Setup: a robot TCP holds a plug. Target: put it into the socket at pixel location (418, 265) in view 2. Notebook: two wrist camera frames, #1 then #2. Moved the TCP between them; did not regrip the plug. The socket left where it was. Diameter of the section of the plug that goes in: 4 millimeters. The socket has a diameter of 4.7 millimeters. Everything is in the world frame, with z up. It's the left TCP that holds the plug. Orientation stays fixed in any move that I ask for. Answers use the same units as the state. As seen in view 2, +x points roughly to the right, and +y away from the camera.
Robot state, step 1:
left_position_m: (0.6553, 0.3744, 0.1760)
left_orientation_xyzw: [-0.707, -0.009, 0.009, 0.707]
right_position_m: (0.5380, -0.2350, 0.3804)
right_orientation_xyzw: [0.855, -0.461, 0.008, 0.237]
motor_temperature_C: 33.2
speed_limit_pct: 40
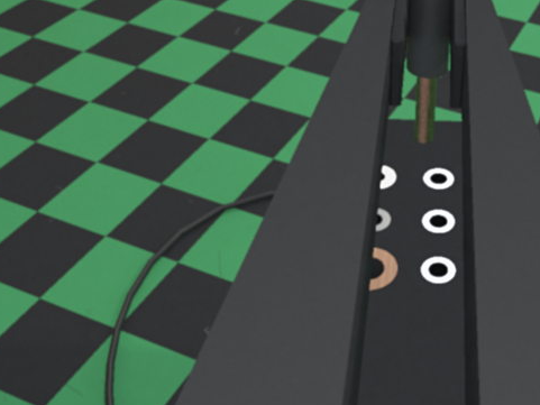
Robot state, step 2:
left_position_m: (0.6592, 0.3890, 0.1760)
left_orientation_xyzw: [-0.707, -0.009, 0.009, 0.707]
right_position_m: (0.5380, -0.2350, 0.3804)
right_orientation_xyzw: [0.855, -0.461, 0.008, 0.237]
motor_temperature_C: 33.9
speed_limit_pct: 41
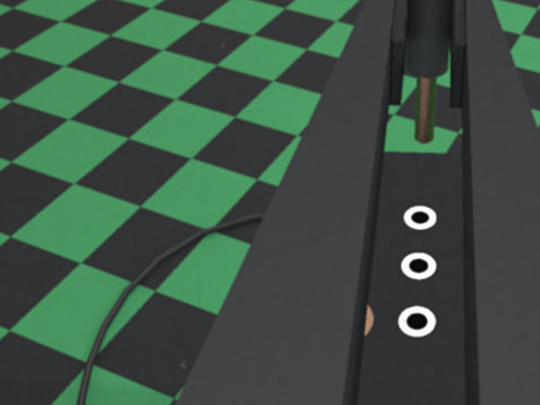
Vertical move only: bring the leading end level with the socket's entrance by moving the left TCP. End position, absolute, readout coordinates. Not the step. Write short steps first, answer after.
Now at (0.6592, 0.3890, 0.1760)
Move by (0.0000, 0.0000, -0.0356)
x: 0.6592 + 0.0000 = 0.6592
y: 0.3890 + 0.0000 = 0.3890
z: 0.1760 - 0.0356 = 0.1404
So: (0.6592, 0.3890, 0.1404)
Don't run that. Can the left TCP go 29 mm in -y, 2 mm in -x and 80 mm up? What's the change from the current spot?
(-0.0020, -0.0290, 0.0800)
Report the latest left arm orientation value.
[-0.707, -0.009, 0.009, 0.707]
